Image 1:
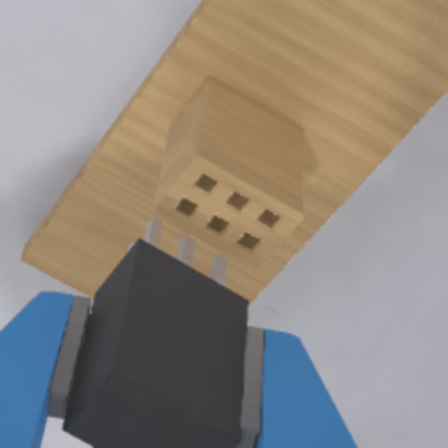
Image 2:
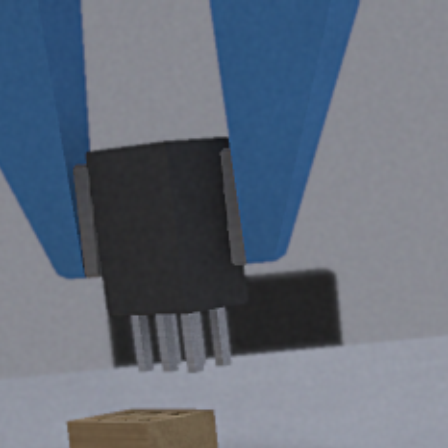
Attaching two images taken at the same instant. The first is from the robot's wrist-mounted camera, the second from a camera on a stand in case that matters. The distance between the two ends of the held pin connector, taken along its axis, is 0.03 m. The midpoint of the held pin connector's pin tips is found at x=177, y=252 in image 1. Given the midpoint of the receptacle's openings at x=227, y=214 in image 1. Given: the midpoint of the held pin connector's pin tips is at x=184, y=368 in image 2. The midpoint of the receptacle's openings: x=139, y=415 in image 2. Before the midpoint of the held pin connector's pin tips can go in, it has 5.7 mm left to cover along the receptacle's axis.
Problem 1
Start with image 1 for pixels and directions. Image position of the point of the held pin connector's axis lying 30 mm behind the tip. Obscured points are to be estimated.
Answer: x=149, y=437
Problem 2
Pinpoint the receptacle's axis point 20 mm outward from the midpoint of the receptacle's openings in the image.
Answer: x=217, y=324
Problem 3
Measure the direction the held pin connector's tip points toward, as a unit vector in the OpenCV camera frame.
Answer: [0.13, -0.41, 0.90]
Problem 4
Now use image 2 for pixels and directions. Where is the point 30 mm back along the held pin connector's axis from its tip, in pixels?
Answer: x=156, y=144
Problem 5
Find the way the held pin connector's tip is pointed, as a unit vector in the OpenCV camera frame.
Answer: [0.10, 0.98, 0.19]
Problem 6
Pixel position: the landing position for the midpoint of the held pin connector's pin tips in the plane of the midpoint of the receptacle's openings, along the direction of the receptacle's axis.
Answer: x=189, y=410
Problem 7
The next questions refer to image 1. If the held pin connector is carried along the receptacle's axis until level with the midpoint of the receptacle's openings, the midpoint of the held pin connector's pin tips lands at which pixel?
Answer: x=182, y=224
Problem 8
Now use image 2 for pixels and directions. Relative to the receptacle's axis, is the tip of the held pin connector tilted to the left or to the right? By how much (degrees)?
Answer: right, 1 degree
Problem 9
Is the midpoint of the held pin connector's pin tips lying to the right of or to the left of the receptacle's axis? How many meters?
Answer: right, 0.0067 m
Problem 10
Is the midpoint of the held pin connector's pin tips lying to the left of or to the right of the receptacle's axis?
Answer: right
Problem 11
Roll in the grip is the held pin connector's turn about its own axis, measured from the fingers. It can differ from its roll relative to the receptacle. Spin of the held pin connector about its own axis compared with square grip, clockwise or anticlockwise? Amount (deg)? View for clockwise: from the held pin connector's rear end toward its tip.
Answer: clockwise, 25 degrees
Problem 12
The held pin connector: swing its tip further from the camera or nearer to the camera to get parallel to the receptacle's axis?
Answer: nearer
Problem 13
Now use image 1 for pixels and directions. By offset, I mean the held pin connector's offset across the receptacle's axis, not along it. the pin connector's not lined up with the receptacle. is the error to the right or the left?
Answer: to the left
